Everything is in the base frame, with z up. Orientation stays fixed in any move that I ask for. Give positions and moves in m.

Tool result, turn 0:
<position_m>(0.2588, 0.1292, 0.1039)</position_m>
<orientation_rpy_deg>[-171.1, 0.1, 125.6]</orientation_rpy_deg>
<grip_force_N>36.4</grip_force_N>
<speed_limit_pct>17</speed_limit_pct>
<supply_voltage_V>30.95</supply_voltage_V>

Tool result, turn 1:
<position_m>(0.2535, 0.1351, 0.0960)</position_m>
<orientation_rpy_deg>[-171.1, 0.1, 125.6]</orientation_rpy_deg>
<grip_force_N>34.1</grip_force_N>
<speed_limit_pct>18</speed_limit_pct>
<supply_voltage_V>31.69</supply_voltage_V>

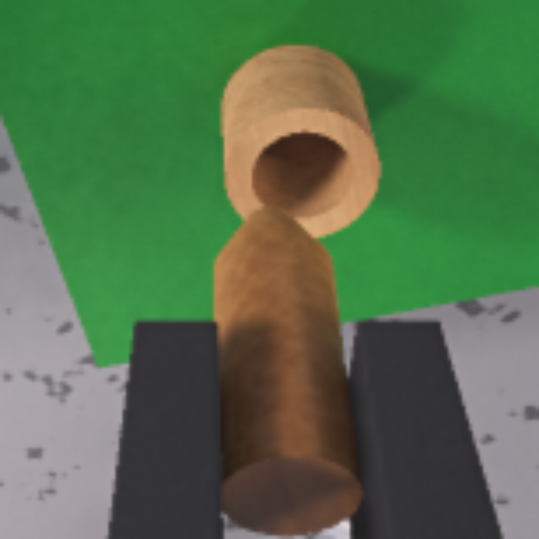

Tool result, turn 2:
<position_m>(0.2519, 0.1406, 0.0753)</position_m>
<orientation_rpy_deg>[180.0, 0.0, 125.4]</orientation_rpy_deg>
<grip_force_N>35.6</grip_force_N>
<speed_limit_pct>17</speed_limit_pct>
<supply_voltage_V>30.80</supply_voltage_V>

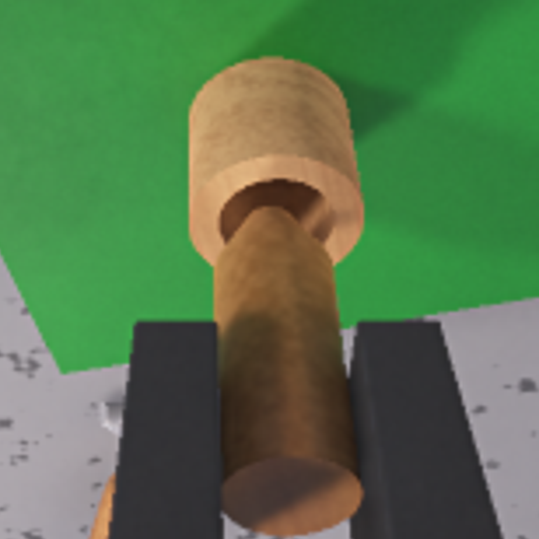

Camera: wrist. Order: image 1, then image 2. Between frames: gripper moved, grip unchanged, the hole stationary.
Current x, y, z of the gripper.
(0.2519, 0.1406, 0.0753)

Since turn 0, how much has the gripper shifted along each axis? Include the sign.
(-0.0069, 0.0114, -0.0286)
